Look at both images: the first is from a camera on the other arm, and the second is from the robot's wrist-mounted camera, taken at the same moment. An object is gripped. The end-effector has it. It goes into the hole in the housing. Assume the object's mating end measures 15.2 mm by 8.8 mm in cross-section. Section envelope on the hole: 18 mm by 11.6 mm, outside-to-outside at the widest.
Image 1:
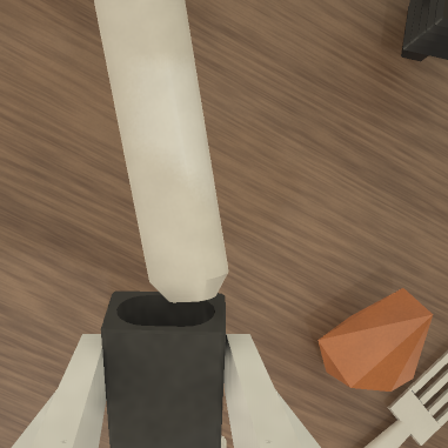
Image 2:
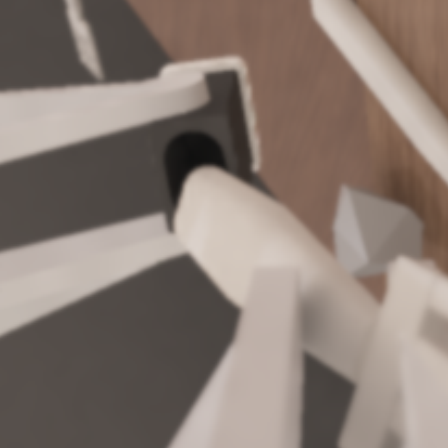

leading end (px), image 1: (192, 298)
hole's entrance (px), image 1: (165, 310)
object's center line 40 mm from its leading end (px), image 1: (149, 61)
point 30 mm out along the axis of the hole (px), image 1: (163, 143)
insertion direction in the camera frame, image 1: [0.01, 0.85, 0.52]
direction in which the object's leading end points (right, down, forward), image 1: [0.18, 0.95, 0.27]
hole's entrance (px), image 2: (197, 176)
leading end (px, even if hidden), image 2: (200, 205)
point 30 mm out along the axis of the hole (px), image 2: (182, 236)
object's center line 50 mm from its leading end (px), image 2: (249, 245)
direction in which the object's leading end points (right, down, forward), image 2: [-0.26, -0.17, 0.95]
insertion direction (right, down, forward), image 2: [-0.04, -0.40, 0.92]
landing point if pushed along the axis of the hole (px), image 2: (201, 200)
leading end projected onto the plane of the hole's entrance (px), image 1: (192, 311)
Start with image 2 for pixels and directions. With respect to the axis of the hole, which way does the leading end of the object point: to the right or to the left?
left
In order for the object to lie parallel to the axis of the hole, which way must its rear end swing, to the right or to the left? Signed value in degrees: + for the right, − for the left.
-9
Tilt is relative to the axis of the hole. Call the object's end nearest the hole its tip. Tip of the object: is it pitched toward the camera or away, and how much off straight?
Away, 16°
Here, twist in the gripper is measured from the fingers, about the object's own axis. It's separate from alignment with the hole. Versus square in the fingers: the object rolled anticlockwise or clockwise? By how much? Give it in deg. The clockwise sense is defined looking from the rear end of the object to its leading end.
clockwise, 20°
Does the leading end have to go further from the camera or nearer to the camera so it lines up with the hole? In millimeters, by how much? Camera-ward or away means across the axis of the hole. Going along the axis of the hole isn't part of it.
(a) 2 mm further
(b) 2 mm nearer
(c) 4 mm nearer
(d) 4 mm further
c
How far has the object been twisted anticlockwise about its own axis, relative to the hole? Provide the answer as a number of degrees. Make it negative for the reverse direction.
-27
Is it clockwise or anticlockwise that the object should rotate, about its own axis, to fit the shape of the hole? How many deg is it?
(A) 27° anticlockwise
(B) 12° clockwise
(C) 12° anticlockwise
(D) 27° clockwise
A
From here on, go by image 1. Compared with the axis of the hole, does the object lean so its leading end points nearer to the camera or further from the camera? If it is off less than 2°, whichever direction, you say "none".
nearer
